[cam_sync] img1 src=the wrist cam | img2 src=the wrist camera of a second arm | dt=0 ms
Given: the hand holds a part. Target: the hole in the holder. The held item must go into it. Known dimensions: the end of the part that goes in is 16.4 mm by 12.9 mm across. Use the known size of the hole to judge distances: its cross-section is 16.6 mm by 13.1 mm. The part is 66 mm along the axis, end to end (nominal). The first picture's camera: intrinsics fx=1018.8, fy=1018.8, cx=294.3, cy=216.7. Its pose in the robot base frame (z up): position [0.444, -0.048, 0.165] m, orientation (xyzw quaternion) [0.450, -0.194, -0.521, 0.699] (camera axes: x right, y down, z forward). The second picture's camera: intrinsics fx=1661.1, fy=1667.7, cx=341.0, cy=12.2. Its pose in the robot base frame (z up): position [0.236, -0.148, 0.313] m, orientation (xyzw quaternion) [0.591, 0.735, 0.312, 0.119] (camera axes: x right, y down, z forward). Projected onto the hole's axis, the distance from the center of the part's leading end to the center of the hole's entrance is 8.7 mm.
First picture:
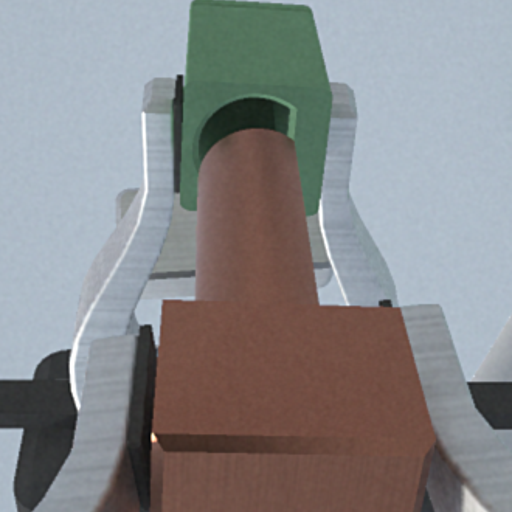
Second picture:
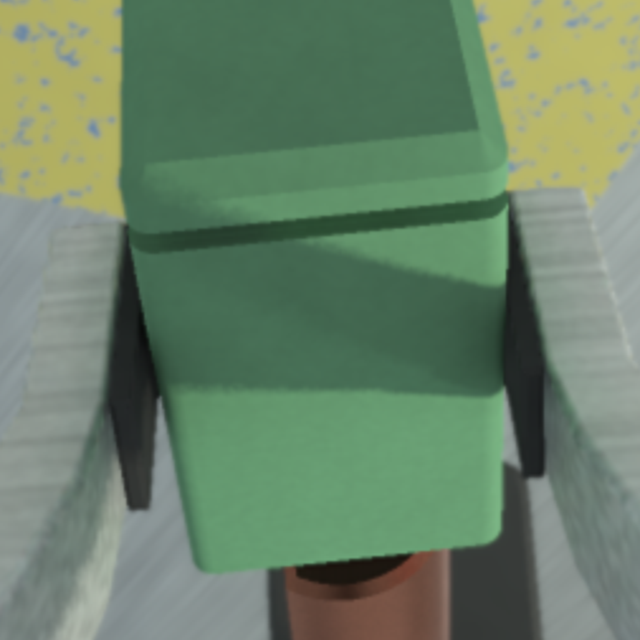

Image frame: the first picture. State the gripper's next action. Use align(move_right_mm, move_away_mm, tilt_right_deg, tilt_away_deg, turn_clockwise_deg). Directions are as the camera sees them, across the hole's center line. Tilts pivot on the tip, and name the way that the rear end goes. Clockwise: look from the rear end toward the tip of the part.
align(0.0, 0.0, 0, 0, 0)
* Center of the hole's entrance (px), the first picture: (254, 151)
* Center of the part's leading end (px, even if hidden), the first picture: (256, 179)
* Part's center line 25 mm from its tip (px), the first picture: (264, 278)
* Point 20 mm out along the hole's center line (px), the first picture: (259, 220)
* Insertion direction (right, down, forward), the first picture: [-0.06, -0.51, 0.86]
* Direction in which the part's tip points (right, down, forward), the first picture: [-0.07, -0.51, 0.86]
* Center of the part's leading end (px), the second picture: (340, 496)
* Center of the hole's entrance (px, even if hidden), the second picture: (335, 428)
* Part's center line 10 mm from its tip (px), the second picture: (346, 568)
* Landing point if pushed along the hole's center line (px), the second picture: (334, 427)
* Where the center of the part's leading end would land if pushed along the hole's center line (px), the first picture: (254, 151)
